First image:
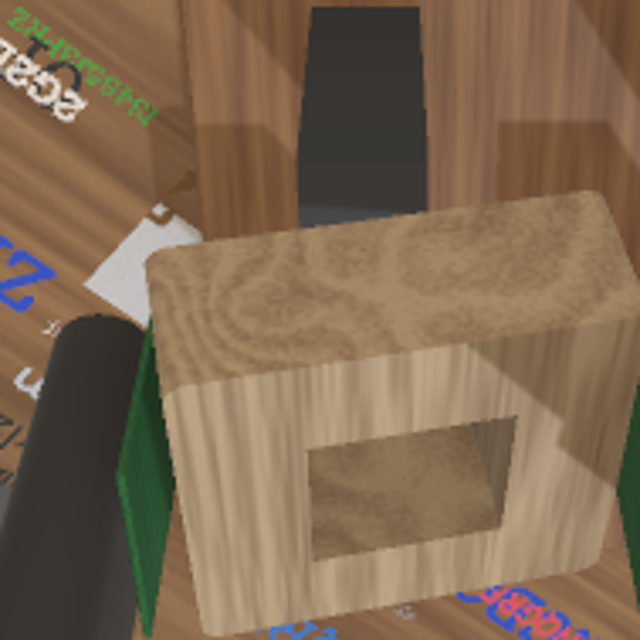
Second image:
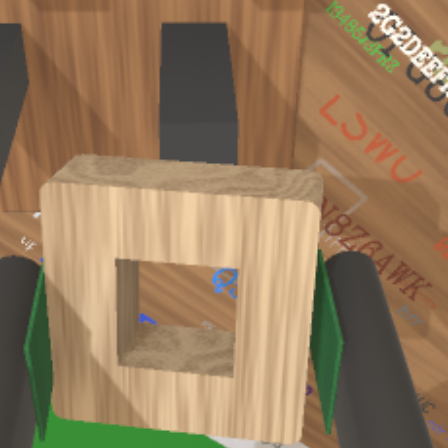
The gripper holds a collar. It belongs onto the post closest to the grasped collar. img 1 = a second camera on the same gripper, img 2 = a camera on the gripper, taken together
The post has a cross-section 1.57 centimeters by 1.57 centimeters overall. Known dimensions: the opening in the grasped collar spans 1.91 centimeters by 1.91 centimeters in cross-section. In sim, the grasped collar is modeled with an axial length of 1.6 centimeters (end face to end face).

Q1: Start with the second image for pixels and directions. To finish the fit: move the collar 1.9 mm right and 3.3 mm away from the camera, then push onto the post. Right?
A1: No. That move goes the wrong way. Tilt the collar's tail end 11 degrees right and 17 degrees away from the camera, pivoting on its leading end. Move the collar 1.9 mm right and 3.3 mm toward the camera. Then slide it straight on.
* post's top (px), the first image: [364, 221]
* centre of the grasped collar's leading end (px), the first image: [378, 363]
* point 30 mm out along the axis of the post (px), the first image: [361, 368]
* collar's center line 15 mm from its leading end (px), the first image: [409, 486]
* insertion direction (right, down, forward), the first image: [-0.04, -0.57, 0.82]
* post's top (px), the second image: [198, 157]
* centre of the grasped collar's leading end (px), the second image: [192, 278]
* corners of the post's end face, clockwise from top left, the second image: [158, 123], [238, 122], [236, 188], [161, 189]
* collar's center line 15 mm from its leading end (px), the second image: [176, 317]
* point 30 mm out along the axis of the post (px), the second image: [202, 249]
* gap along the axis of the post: 33.9 mm
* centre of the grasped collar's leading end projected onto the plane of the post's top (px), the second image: [189, 171]
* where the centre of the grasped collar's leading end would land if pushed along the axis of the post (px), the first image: [378, 196]
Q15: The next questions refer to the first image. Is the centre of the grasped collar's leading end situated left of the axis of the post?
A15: no
